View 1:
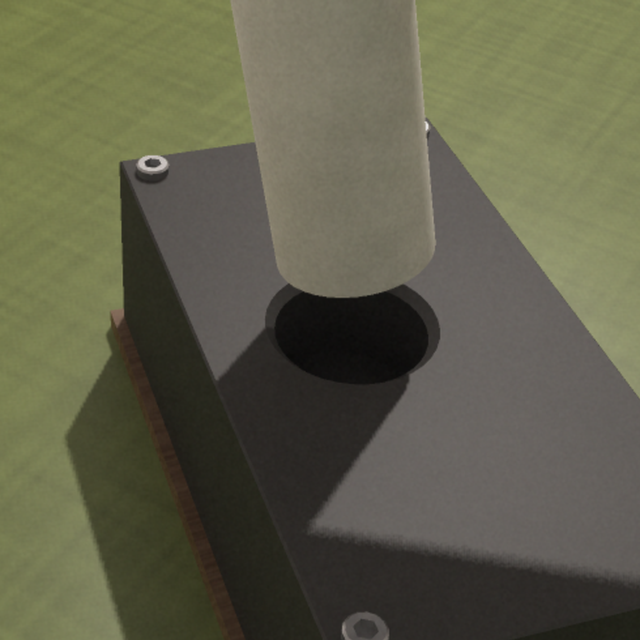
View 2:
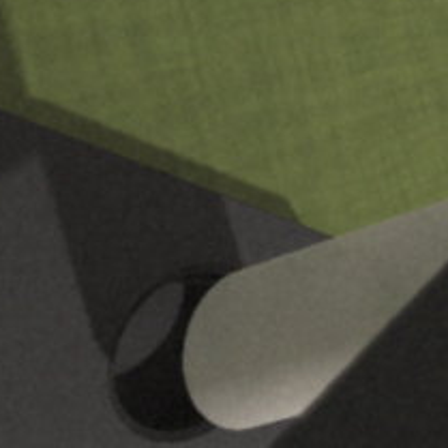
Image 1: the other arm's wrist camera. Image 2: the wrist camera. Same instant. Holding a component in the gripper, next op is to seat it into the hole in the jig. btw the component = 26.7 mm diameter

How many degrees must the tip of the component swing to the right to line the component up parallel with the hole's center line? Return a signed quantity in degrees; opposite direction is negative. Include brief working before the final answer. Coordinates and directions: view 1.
Tip at [355, 250]
30 mm back along its center line: [334, 88]
If it were straight, that would be at [374, 93]
The difference has a component of 40.8 px to the left
At about 6.56 px/mm, that's 40.8 / 6.56 = 6.2 mm
Its tail end leans asin(6.2 / 30) = 12° that way, so its tip points to the right
Answer: -12

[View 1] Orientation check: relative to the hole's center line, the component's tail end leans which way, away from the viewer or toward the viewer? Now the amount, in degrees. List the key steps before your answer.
If it were straight, the component would be seen about 53° from end-on
It's seen about 56° from end-on
Its tail end leans 56 - 53 = 3° away from the viewer, so its tip points toward the viewer
Answer: 3 deg away

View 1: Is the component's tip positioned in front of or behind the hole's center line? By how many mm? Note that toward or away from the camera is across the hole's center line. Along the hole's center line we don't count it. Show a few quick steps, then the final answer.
View 1: tip at [355, 250], hole at [352, 324]
View 2: tip at [250, 344], hole at [197, 347]
Let g be the gap along the axis, d the offset away from view 1's camera, and s the offset to the right in view 1
s ≈ -1.1 mm
In view 1 it looks 12.3 mm out along the axis: 0.76 g + 0.65 d = 12.3
In view 2 it looks 0.6 mm across the axis (down is positive): 0.69 d + 0.73 s = 0.6
Solving: g = 14.4 mm, d = 2.0 mm
Answer: 2.0 mm behind
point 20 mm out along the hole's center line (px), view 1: [364, 231]
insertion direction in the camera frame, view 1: [-0.02, 0.73, 0.69]
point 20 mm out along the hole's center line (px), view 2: [256, 340]
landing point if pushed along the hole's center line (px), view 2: [208, 349]
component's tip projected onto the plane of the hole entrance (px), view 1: [347, 315]

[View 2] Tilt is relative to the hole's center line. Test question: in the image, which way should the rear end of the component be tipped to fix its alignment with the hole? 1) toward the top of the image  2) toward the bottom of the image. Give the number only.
2
